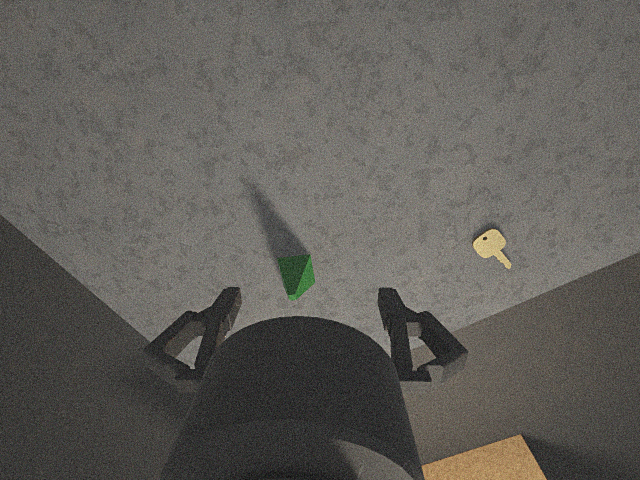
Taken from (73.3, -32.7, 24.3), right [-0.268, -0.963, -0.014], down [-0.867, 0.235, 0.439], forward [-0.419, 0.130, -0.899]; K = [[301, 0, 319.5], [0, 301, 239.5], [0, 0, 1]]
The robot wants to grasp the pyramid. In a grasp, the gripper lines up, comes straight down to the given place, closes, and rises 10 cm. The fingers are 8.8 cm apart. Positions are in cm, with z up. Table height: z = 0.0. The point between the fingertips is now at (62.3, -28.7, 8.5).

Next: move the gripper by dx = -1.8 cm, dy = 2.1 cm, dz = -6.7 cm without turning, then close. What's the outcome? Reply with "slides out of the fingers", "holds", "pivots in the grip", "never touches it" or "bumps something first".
holds

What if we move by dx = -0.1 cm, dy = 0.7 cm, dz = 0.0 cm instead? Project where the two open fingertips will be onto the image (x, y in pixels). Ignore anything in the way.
(232, 299) and (367, 299)

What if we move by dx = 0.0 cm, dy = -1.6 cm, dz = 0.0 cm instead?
(265, 289) and (403, 290)
